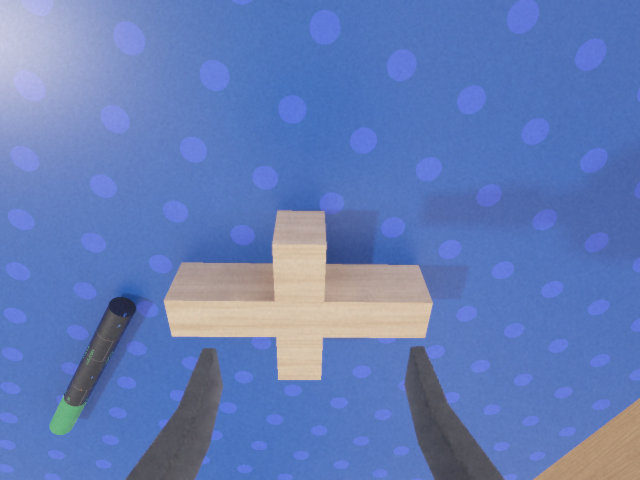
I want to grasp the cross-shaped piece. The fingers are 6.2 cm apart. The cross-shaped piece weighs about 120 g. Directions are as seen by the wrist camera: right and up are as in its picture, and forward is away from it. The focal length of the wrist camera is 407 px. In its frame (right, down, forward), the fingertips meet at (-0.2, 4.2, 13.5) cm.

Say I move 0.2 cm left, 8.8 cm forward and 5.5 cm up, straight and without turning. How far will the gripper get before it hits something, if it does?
All the way
